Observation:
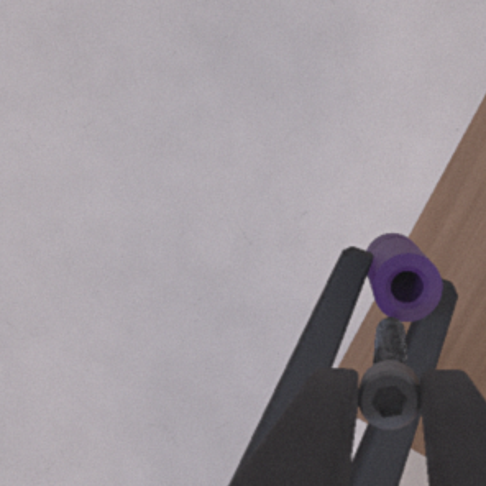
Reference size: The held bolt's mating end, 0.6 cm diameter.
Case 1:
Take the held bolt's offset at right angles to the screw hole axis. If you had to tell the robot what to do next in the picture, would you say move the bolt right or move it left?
I'd say move it right.

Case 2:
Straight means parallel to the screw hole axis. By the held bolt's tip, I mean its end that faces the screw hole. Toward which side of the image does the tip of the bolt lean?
Right

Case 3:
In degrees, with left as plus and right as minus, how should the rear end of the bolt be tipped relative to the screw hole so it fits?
-5°

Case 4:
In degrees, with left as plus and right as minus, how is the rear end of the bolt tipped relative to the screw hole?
+5°

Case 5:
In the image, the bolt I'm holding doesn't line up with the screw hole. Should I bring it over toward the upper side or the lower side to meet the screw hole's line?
upper

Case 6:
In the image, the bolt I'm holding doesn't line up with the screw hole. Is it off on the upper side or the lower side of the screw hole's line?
lower
